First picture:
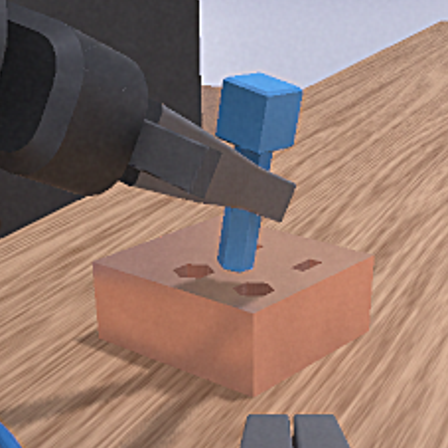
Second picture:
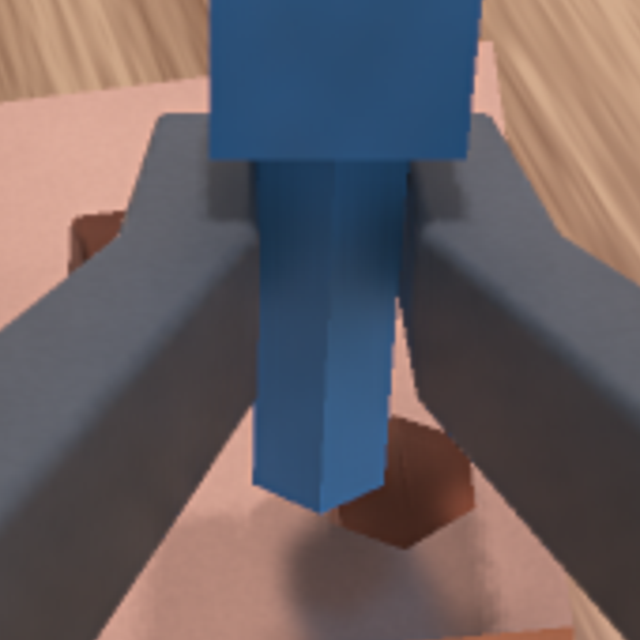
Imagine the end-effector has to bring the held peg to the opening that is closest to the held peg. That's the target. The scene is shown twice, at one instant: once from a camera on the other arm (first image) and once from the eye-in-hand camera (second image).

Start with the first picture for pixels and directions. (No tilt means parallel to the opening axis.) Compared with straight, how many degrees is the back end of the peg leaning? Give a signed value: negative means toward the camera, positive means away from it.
-4°

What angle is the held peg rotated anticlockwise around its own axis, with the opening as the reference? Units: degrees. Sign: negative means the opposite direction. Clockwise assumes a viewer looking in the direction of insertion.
0

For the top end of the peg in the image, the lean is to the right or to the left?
right

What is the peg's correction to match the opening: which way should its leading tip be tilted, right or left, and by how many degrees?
Right, 9 degrees

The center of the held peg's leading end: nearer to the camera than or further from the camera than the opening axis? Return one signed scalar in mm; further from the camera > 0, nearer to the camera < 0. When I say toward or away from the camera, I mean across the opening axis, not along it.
2.2

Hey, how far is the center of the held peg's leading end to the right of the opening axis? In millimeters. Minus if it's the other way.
-6.6
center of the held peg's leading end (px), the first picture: (234, 265)
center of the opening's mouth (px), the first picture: (253, 289)
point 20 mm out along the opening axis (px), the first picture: (254, 232)
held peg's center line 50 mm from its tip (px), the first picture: (258, 118)
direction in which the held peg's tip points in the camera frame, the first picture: [-0.15, 0.81, 0.56]
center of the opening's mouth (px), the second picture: (399, 480)
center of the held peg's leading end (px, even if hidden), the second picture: (317, 460)
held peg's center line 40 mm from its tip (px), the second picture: (332, 108)
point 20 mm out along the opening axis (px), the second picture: (374, 337)
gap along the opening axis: 7.6 mm
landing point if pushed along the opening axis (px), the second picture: (328, 511)
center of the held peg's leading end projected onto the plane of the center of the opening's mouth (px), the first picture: (234, 286)

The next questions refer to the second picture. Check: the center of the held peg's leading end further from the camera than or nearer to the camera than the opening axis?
nearer

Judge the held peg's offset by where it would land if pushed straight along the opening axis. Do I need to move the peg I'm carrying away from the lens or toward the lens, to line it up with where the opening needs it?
I need to move it away from the lens.
